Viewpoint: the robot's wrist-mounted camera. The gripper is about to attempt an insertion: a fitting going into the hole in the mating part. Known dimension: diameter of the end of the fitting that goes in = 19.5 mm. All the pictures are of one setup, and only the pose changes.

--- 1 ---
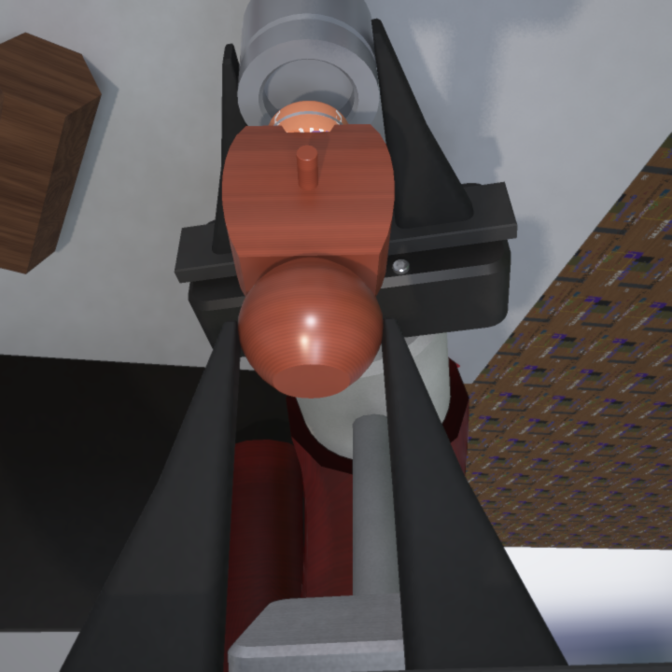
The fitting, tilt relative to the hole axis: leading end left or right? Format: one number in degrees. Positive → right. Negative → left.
0
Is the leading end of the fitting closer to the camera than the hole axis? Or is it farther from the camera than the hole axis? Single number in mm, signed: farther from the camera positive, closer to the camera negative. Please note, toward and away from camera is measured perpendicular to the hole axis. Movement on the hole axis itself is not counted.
0
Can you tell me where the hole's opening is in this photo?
[308, 101]
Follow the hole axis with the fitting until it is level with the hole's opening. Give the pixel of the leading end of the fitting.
[308, 101]
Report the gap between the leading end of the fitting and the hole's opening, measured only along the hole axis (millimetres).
10 mm

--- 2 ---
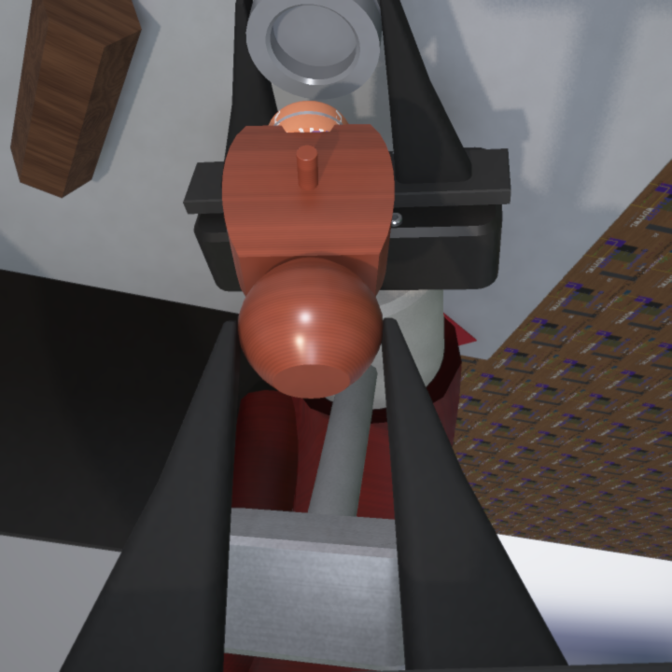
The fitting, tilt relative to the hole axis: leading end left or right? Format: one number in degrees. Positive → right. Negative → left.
-7
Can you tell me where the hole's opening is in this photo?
[312, 47]
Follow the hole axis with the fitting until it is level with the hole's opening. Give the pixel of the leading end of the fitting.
[323, 47]
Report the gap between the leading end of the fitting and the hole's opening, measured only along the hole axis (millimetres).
29 mm

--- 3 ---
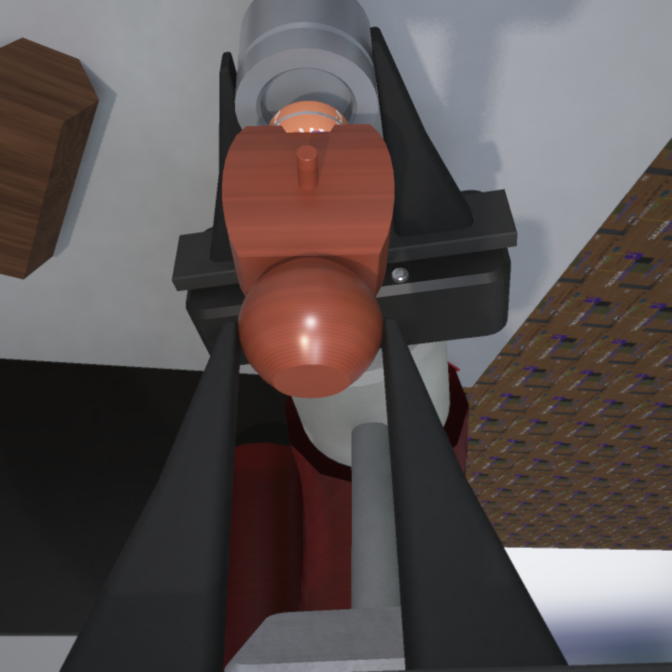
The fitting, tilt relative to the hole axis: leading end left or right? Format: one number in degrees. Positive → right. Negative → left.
0
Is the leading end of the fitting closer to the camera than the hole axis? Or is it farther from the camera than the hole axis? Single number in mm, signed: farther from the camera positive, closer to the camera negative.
0
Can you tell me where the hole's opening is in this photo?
[306, 110]
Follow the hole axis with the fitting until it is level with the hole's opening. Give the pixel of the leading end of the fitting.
[308, 110]
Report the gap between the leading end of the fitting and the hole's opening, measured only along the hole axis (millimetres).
7 mm

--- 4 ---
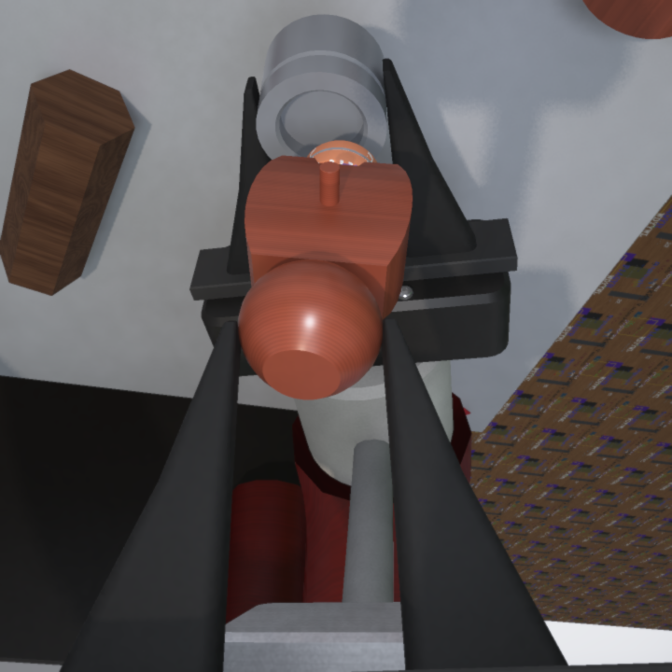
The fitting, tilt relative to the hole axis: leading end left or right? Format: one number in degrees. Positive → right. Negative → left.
+6
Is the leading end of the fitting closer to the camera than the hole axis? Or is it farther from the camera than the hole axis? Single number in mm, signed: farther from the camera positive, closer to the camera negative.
0
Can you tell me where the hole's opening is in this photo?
[321, 130]
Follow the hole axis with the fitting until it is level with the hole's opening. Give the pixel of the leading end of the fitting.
[343, 131]
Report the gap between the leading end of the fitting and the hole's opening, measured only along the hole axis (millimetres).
16 mm

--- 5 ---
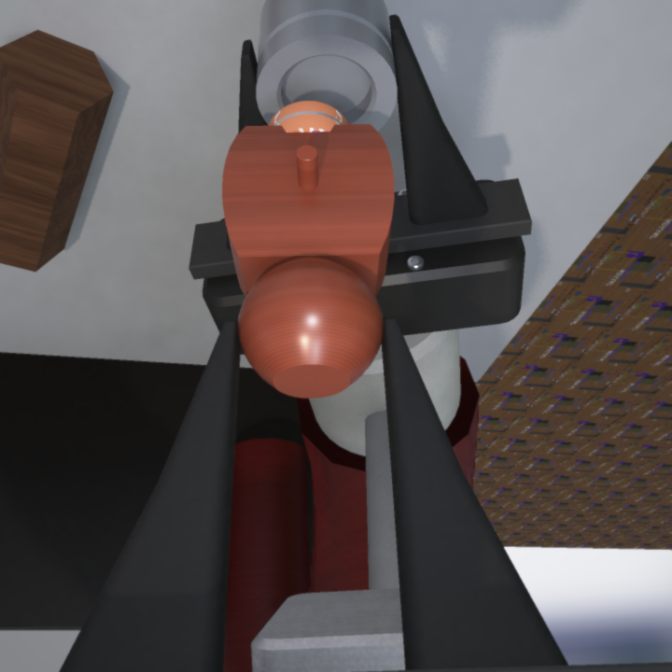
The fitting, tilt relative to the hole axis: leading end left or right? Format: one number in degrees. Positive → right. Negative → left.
0
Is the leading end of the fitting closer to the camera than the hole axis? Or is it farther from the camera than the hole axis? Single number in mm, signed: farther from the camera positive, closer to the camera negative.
0
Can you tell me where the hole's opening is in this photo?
[326, 97]
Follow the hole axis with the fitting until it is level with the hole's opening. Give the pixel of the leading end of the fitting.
[308, 98]
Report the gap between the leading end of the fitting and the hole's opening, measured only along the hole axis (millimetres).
12 mm

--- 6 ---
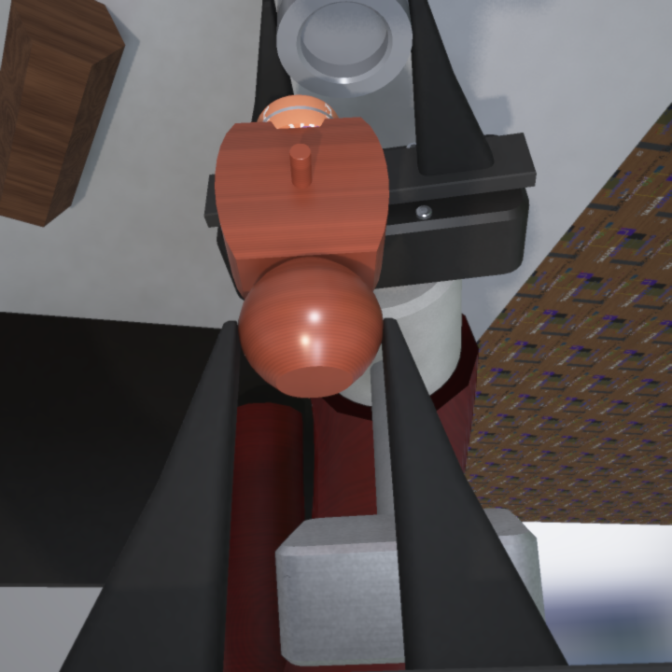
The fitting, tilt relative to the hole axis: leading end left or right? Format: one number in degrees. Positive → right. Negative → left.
-3
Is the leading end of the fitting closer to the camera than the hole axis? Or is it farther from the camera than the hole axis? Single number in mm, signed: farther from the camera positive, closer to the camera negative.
0
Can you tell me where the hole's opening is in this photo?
[344, 45]
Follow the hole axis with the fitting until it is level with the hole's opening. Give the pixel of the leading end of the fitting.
[298, 44]
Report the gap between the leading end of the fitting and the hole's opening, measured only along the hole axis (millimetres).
28 mm

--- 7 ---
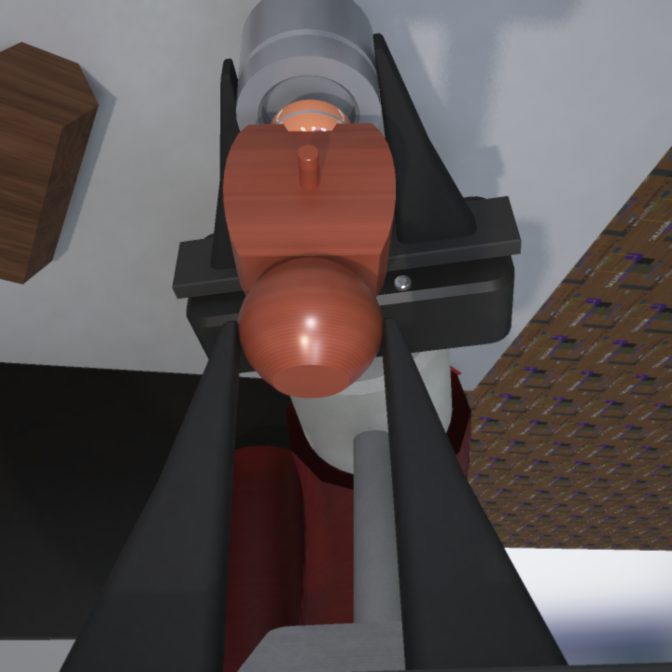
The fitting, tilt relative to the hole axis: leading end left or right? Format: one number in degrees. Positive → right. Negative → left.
+1
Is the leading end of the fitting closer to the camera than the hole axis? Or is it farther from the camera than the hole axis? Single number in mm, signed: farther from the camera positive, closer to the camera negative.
0
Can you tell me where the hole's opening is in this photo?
[308, 118]
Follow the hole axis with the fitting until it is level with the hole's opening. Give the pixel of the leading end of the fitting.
[311, 118]
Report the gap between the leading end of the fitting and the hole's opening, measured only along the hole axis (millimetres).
4 mm

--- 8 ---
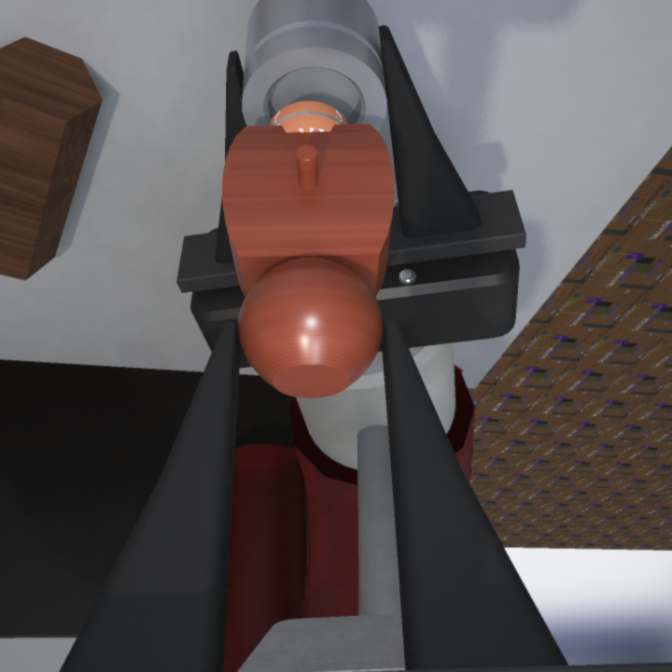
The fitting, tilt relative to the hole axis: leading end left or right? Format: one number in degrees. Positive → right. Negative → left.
0
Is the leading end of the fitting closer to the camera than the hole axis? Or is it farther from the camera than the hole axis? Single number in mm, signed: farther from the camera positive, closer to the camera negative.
+1
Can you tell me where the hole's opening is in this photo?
[314, 110]
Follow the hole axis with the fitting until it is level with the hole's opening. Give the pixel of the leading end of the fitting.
[308, 115]
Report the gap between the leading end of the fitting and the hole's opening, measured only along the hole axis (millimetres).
6 mm
